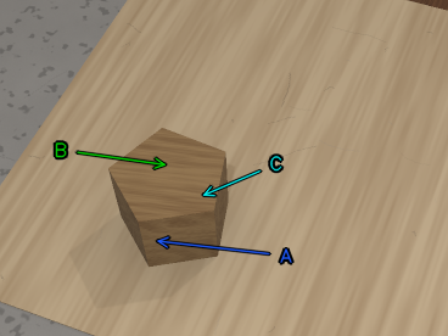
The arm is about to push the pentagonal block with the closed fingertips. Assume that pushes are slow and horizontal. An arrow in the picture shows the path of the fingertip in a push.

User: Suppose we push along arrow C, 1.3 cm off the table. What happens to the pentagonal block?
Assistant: It slides along with almost no turn.
